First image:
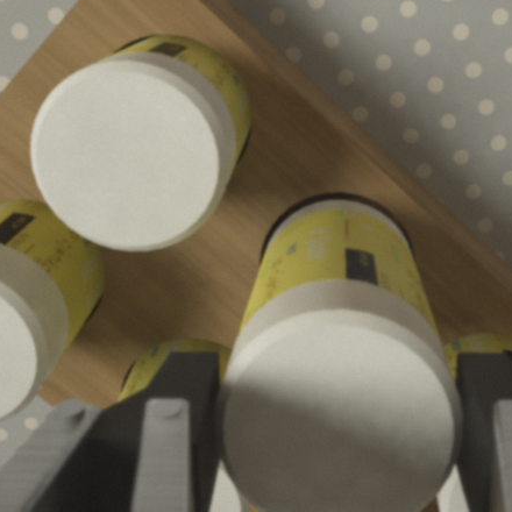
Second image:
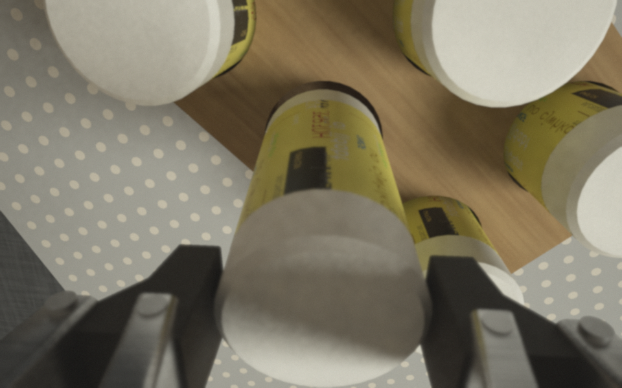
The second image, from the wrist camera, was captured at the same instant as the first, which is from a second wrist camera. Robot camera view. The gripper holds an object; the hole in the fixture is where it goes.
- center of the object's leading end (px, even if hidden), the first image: (338,271)
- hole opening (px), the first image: (337,265)
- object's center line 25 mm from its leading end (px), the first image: (338,302)
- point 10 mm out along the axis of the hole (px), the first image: (338,280)
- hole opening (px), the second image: (323,140)
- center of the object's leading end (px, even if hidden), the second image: (322,144)
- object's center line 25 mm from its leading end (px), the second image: (322,176)
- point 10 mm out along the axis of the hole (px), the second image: (322,149)
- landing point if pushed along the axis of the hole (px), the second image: (322,140)
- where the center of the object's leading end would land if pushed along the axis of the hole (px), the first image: (337,265)
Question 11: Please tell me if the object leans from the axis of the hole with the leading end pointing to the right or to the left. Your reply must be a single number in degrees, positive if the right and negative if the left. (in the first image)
1
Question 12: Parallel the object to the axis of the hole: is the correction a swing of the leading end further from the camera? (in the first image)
no
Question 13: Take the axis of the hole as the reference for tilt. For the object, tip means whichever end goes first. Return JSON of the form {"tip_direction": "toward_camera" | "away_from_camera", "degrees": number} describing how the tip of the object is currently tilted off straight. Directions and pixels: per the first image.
{"tip_direction": "away_from_camera", "degrees": 6}
